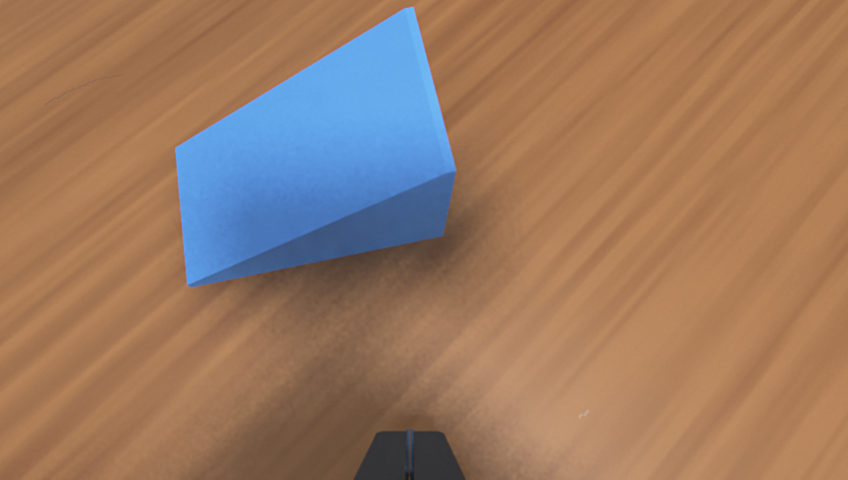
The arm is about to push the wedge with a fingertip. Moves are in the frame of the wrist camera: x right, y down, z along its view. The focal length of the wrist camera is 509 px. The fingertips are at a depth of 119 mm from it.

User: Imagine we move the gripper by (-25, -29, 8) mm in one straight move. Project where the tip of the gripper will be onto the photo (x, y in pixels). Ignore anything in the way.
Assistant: (310, 308)

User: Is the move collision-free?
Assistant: Yes
